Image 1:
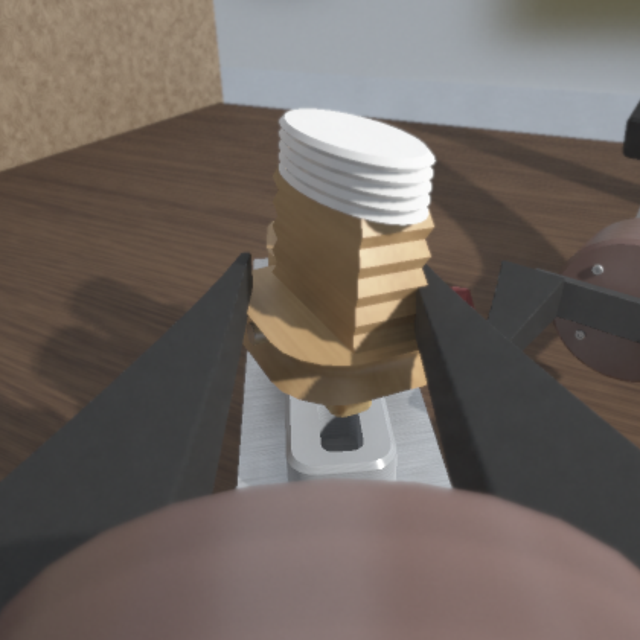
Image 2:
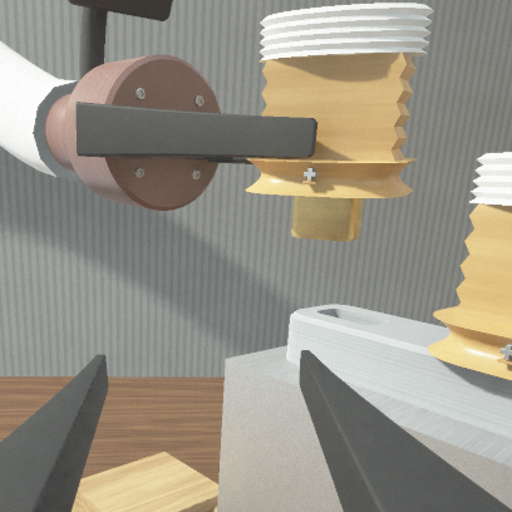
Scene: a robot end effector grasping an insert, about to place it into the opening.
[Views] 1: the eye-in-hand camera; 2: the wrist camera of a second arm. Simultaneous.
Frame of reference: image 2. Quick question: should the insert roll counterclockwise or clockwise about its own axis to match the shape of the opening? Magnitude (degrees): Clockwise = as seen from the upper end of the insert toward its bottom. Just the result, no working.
23° clockwise

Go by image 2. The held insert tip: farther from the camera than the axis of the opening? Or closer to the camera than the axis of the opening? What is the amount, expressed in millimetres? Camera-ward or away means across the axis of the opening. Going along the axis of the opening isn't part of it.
12 mm farther

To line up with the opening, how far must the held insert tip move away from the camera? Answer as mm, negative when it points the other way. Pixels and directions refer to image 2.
-12

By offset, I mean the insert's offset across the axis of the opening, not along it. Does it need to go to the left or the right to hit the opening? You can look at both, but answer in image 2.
right

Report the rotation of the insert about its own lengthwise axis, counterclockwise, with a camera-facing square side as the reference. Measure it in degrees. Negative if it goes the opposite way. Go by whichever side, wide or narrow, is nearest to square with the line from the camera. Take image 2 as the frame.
-15

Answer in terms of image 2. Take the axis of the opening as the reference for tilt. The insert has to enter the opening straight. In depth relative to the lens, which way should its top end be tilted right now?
Away from the lens

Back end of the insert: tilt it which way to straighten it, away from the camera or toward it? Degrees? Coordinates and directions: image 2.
Away from the camera, 5°

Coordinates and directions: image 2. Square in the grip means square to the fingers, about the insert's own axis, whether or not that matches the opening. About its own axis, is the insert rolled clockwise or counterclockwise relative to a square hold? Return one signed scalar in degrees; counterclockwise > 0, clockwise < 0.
27
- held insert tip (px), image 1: [334, 390]
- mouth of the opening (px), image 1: [339, 423]
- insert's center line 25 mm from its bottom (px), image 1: [339, 311]
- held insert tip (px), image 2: [325, 237]
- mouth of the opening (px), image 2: [351, 316]
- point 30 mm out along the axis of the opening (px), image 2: [362, 232]
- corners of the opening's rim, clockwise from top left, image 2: [312, 311], [334, 307], [392, 321], [370, 326]
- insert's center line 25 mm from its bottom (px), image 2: [330, 166]
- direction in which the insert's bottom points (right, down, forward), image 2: [0.00, 0.92, 0.39]
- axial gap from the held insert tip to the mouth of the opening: 26 mm
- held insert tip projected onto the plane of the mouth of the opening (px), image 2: [317, 306]
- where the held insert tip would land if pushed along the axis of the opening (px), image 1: [337, 463]

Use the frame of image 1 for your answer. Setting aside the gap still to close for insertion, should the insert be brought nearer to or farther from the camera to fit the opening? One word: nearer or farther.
farther

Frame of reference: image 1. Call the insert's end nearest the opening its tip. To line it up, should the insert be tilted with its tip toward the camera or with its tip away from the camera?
Tilt it 2° with its tip away from the camera.

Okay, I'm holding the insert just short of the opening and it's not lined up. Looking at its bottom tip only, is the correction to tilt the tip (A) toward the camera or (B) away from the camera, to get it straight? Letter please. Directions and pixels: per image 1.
B
